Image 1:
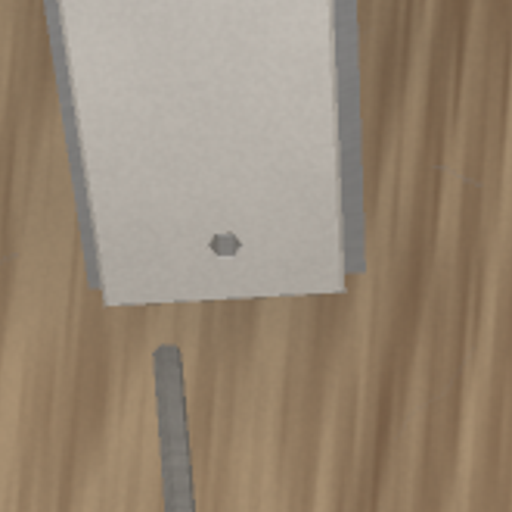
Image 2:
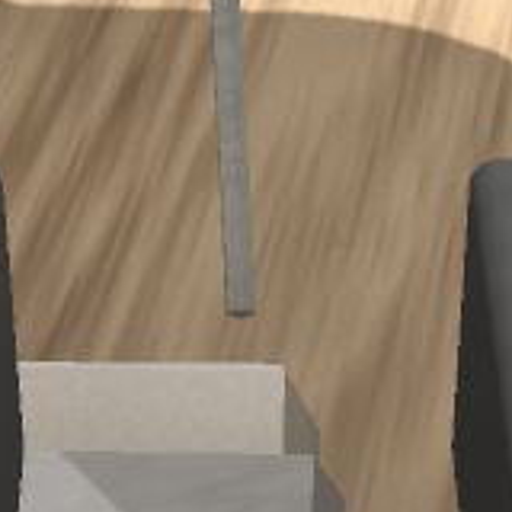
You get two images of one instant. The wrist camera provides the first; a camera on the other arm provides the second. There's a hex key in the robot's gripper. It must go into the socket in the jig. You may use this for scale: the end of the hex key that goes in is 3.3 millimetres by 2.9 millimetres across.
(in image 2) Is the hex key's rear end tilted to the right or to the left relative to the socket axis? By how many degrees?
left, 4°
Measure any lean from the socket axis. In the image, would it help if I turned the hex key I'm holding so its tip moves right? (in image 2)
No
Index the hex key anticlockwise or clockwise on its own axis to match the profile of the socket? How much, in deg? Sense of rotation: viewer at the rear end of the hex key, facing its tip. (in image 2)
Hard to tell from this view: somewhere between 13° anticlockwise and 43° anticlockwise. A closer look or another angle would help.
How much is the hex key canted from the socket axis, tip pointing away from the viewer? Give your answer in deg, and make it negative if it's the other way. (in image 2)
-8
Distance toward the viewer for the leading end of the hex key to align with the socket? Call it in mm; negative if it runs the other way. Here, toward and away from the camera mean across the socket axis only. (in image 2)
5
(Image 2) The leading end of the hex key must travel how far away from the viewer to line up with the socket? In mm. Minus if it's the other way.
-5
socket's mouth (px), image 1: (224, 246)
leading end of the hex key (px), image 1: (167, 352)
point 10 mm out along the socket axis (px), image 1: (224, 300)
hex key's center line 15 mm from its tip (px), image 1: (175, 454)
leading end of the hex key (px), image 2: (241, 314)
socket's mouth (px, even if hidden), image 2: (164, 414)
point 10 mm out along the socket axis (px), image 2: (167, 314)
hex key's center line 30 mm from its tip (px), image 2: (226, 38)
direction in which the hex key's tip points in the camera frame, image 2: [0.05, 0.97, -0.25]
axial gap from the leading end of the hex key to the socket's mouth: 11 mm
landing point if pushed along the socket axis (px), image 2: (239, 421)
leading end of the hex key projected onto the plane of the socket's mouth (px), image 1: (170, 292)
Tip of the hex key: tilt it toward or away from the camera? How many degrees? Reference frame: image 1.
Away, 7°
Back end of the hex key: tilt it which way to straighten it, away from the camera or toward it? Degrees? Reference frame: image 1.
Toward the camera, 7°
